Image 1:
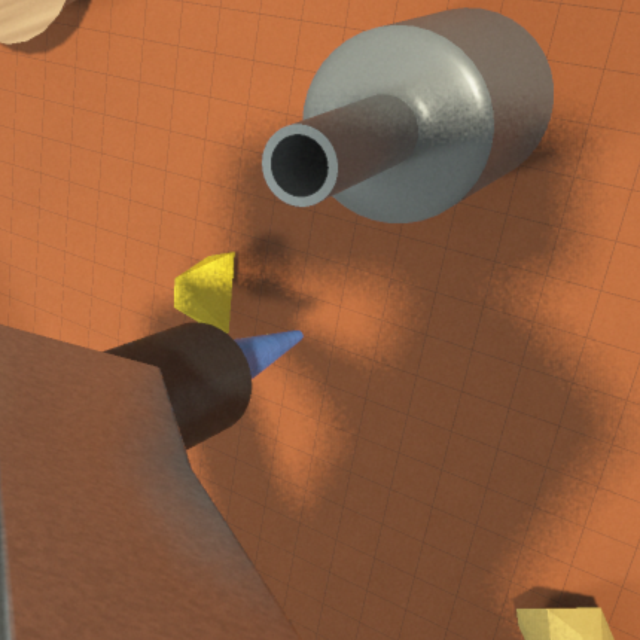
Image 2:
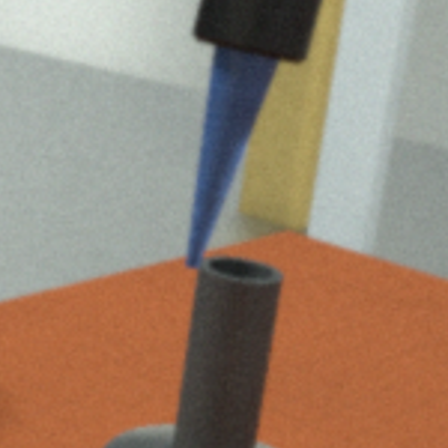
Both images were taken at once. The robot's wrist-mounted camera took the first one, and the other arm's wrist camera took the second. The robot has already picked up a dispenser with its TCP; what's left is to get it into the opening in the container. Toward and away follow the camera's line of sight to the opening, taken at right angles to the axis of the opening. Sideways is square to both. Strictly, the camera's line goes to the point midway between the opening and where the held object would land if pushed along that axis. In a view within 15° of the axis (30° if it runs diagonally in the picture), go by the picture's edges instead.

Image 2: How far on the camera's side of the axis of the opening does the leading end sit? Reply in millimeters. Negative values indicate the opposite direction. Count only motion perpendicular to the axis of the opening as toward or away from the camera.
+28
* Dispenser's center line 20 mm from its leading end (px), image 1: x=246, y=357
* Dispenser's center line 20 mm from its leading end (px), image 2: x=223, y=143
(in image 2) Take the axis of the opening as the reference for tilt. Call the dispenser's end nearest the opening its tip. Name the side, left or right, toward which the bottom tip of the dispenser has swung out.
left
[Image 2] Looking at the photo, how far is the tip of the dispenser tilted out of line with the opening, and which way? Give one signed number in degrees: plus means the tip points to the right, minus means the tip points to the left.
-6°
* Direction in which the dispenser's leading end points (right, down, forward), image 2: [-0.22, 0.97, 0.14]
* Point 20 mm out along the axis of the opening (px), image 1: x=240, y=189
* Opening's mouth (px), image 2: x=240, y=269
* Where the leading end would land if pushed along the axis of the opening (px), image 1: x=316, y=323
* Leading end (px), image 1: x=297, y=335
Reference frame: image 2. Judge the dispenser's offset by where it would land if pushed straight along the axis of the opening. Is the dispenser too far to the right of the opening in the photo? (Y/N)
N
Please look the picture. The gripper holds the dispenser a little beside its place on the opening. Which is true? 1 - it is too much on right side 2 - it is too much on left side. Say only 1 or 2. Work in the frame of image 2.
2
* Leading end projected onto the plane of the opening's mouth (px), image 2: x=185, y=311
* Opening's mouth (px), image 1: x=299, y=165
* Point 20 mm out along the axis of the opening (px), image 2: x=257, y=159
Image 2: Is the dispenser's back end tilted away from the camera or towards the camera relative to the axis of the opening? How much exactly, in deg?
6 degrees away
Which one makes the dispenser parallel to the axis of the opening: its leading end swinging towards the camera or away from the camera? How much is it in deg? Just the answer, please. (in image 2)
6 degrees away
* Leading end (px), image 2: x=191, y=267
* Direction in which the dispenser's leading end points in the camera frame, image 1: [0.61, -0.18, 0.77]
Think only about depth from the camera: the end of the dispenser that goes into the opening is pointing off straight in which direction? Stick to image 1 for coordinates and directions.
Away from the camera
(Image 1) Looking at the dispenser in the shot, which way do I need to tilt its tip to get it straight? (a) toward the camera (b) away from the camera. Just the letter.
a
